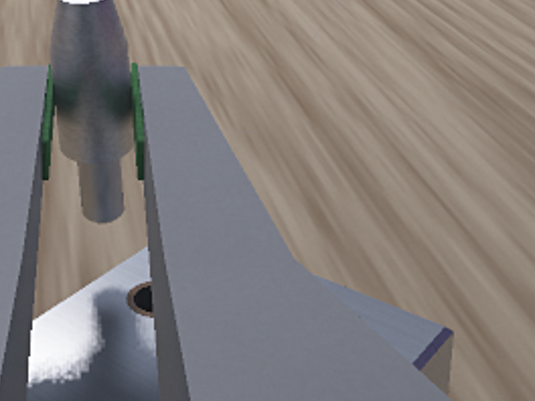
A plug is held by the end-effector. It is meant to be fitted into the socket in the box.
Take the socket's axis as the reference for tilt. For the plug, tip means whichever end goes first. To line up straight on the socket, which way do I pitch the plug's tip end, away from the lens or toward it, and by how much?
Toward the lens, 7°
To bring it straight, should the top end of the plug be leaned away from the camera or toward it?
Lean it 7 degrees away from the camera.
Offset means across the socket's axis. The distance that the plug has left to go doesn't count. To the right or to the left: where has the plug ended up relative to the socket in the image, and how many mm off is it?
To the left, 6.6 mm
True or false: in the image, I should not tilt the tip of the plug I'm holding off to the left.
False
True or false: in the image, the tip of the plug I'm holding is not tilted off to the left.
True
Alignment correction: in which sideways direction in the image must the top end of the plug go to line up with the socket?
Right
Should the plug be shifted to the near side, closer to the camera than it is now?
Yes
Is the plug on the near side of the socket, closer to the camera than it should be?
No
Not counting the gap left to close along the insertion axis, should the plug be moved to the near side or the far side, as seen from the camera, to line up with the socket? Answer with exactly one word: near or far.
near
